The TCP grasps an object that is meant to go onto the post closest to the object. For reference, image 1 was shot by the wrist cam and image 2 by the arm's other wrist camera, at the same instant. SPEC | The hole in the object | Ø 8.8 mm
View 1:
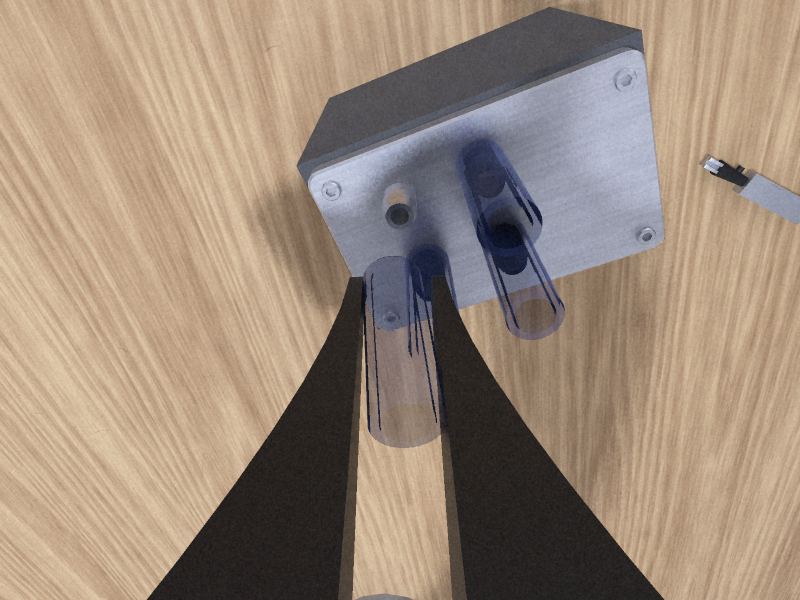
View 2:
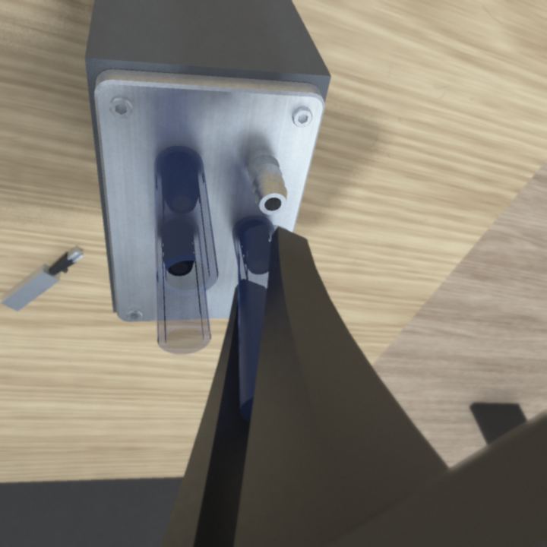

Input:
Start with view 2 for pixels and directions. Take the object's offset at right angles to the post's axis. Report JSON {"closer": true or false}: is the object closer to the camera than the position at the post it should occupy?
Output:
{"closer": true}
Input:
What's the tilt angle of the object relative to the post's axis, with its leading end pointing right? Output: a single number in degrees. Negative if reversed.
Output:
6.5
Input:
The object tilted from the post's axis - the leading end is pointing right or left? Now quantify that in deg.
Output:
right, 6.5 deg
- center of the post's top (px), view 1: [399, 216]
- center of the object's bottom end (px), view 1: [391, 279]
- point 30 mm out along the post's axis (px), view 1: [401, 283]
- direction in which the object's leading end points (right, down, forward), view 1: [-0.08, -0.62, 0.78]
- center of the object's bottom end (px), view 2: [266, 245]
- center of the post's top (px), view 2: [273, 204]
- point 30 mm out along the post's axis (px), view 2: [298, 300]
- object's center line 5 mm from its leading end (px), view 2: [268, 262]
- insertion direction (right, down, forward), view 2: [-0.17, -0.73, 0.66]
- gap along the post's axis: 18 mm
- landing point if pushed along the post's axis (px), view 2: [254, 190]
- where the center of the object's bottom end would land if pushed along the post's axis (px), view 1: [392, 240]
